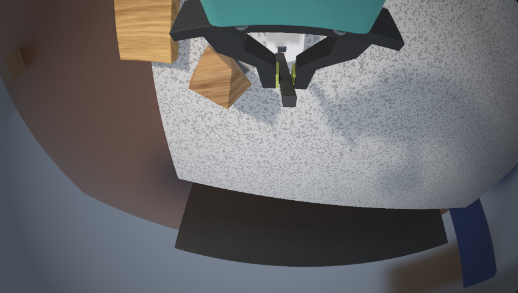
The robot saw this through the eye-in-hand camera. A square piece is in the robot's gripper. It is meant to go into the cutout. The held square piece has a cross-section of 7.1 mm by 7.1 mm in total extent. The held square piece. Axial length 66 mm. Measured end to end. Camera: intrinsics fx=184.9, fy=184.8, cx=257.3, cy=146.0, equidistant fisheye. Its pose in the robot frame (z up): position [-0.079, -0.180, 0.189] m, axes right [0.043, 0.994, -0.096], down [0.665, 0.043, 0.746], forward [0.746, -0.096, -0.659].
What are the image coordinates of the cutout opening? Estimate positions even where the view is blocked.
(282, 49)
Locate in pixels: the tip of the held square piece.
(279, 56)
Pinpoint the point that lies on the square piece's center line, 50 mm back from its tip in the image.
(286, 86)
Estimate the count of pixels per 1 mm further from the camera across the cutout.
1.0
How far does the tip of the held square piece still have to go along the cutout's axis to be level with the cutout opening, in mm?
Can't tell exactly at this size: probably 8 to 27 mm. A closer look would settle it.
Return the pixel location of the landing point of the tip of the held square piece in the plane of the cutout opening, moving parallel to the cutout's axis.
(279, 48)
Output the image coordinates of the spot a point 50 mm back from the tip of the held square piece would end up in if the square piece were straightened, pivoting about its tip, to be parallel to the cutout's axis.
(279, 86)
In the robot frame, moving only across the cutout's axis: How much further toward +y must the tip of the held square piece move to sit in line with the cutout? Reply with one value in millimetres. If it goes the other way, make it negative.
2.5
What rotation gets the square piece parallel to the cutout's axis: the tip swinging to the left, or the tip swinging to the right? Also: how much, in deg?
right, 5°
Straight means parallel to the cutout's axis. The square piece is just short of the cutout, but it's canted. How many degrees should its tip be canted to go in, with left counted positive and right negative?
-5°
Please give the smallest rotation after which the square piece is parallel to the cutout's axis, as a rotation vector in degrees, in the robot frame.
[5, 0, 0]
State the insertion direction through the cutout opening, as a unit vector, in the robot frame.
[0.00, 0.00, -1.00]
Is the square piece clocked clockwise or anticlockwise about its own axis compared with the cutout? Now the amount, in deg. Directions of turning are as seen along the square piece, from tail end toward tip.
Unclear from this view: somewhere between 15° clockwise and 18° anticlockwise. A closer look or another angle would help.
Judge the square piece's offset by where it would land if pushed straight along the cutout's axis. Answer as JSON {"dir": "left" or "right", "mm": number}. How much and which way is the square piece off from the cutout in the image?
{"dir": "left", "mm": 2.5}
